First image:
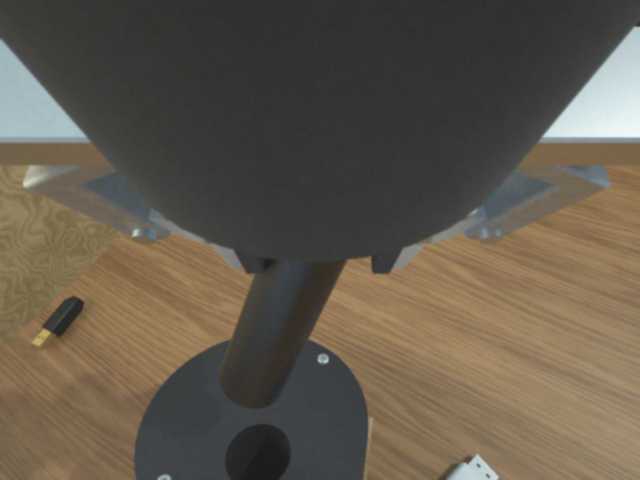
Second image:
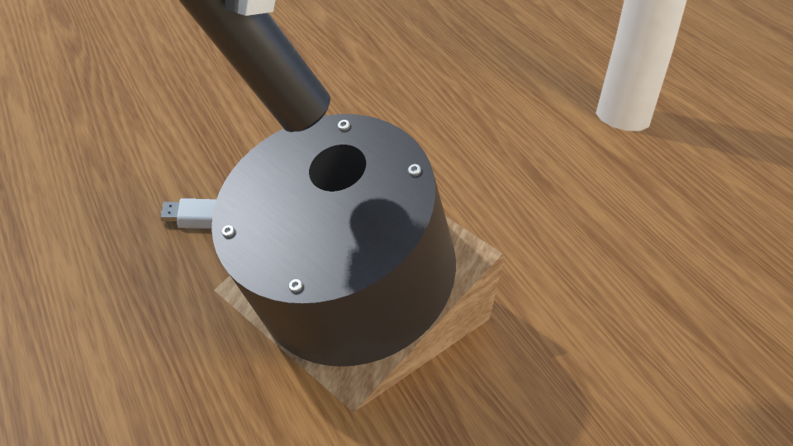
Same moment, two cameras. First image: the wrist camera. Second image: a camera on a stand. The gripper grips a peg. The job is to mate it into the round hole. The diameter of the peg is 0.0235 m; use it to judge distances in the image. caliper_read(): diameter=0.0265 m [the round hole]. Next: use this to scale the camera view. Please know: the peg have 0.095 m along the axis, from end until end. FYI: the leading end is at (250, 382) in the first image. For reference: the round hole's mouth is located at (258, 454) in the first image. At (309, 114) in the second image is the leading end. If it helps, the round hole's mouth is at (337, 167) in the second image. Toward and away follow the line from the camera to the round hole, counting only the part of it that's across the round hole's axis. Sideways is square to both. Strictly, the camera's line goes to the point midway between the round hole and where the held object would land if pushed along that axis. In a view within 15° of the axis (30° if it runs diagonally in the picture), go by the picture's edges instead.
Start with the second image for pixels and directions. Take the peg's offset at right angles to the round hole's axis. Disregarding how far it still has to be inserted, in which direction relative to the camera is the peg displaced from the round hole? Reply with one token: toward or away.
toward
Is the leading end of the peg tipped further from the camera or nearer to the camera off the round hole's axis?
Nearer
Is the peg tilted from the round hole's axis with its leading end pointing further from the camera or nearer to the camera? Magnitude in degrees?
16° nearer
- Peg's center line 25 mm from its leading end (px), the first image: (271, 333)
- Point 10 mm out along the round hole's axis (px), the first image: (256, 439)
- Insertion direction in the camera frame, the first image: [0.00, 0.87, 0.49]
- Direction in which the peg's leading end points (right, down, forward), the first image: [-0.36, 0.82, 0.45]
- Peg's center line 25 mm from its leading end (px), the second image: (273, 69)
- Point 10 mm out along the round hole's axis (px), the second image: (331, 153)
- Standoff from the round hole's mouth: 39.3 mm
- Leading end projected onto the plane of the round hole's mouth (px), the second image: (333, 172)
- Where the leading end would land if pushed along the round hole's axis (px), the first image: (259, 446)
